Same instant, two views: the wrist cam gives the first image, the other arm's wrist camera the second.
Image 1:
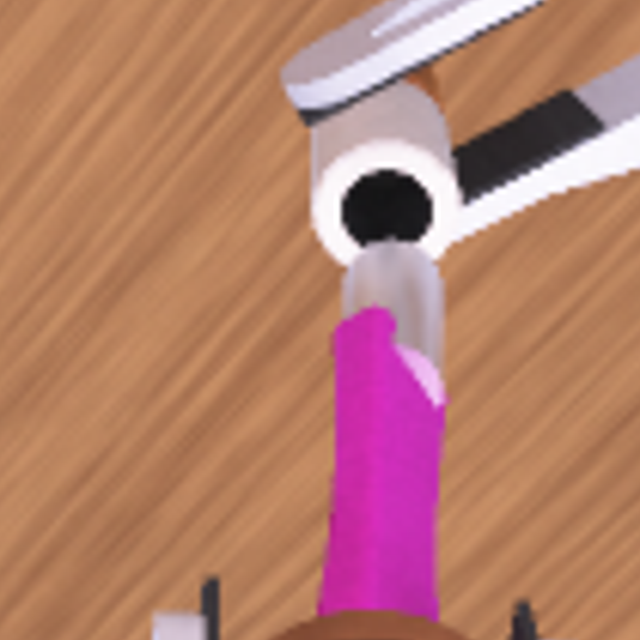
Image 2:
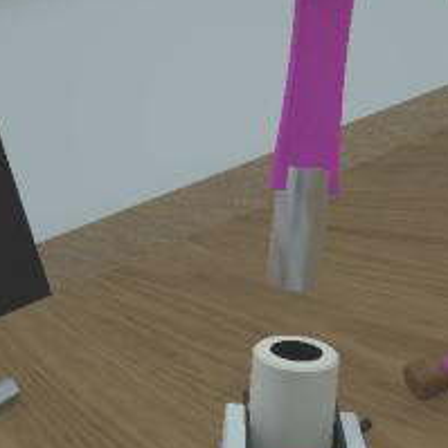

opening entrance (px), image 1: (386,211)
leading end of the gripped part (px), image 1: (393,280)
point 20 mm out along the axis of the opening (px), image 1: (401,345)
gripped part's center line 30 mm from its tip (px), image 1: (384,524)
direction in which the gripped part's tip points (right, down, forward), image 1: [0.08, -0.26, 0.96]
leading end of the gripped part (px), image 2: (292,284)
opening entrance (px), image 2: (296,350)
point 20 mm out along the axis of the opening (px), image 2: (309,197)
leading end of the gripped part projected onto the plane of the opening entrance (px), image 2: (287,348)
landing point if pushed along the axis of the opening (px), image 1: (387,227)

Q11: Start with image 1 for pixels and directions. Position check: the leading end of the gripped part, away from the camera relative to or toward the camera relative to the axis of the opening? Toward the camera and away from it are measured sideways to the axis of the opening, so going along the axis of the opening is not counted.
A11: away

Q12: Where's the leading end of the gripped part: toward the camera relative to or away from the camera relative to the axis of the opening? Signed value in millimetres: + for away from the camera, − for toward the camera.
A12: +1.3

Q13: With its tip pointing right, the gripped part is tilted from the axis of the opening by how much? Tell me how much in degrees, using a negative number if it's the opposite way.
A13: +4
